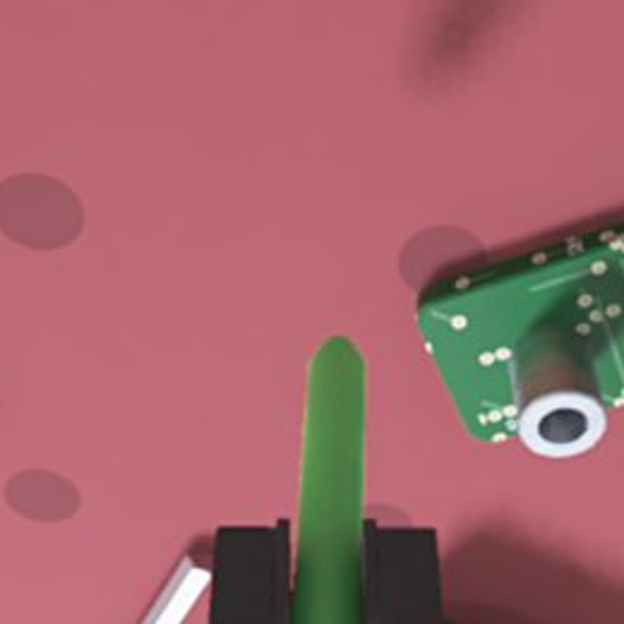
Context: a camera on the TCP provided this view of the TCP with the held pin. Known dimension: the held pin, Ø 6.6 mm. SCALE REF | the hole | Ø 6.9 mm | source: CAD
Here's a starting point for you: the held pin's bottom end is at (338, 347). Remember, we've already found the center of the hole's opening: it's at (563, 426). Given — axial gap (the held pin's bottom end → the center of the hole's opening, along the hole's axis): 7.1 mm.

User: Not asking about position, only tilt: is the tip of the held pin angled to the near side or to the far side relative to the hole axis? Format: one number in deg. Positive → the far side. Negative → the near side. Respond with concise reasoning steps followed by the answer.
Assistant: If it were straight, the held pin would be seen about 39° from end-on
It's seen about 37° from end-on
Its rear end leans 39 - 37 = 2° to the near side, so its tip points to the far side
=> 2
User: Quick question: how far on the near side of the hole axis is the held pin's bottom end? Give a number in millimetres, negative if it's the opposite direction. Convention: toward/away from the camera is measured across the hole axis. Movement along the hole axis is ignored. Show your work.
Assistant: Tip at (338, 347), hole at (563, 426)
Gap along the axis ≈ 7.1 mm
Pushed straight in, it lands at (338, 309)
Its miss has a component of 139.5 px to the near side
Scale that way ≈ 6.08 px/mm
Offset = 139.5 / 6.08 = 22.9 mm
=> 22.9
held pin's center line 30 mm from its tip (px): (329, 532)
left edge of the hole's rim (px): (536, 428)
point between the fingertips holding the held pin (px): (326, 570)
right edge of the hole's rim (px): (589, 423)
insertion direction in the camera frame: [-0.01, -0.70, 0.72]
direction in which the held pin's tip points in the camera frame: [0.02, -0.67, 0.74]
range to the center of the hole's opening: 17.1 cm
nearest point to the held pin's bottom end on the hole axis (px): (570, 464)
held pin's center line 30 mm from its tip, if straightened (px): (338, 540)
